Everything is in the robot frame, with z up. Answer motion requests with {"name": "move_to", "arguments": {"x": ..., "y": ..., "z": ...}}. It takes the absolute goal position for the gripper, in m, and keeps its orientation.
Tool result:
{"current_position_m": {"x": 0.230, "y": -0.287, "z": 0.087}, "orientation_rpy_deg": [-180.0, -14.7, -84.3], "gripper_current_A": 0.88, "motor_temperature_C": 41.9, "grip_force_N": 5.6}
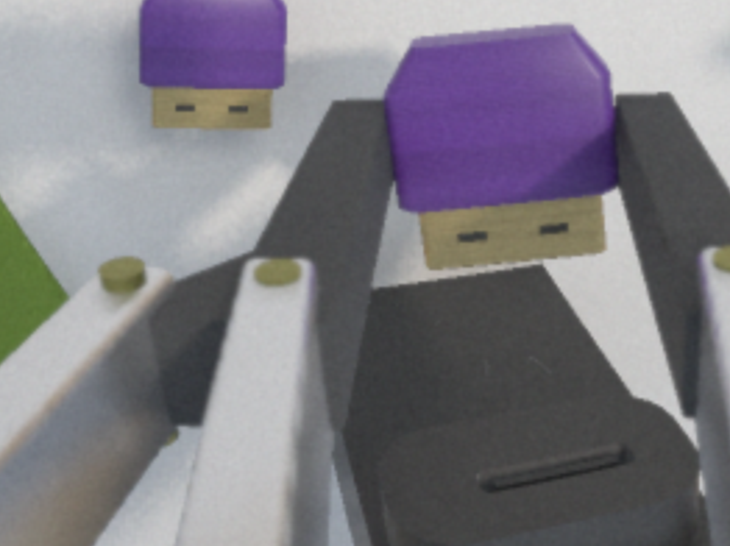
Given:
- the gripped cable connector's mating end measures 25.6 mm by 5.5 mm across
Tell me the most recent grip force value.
5.6 N
